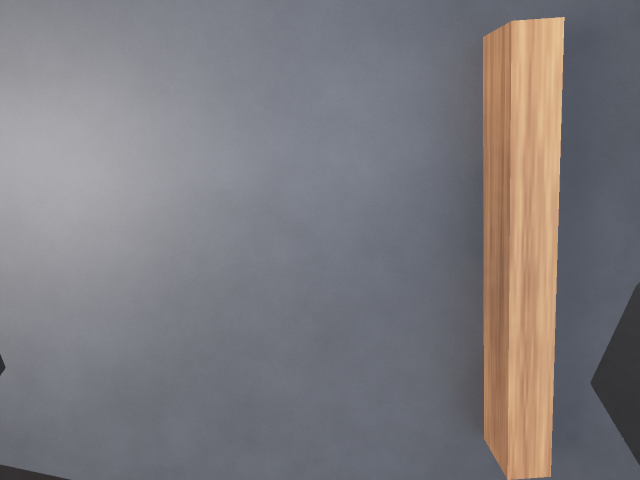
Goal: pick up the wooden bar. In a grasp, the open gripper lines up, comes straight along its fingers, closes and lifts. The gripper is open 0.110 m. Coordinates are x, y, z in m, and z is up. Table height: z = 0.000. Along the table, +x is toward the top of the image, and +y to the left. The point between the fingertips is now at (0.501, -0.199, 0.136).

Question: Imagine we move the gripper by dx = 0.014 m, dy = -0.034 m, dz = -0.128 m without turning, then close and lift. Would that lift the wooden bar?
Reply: No.

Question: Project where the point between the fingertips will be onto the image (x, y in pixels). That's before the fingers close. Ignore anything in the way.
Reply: (387, 181)

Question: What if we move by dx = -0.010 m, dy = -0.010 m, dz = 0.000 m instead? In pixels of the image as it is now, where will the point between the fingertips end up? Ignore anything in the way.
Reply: (357, 379)

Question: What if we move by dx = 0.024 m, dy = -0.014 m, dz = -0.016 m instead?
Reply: (374, 182)

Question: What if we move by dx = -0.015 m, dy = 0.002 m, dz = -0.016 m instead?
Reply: (297, 362)
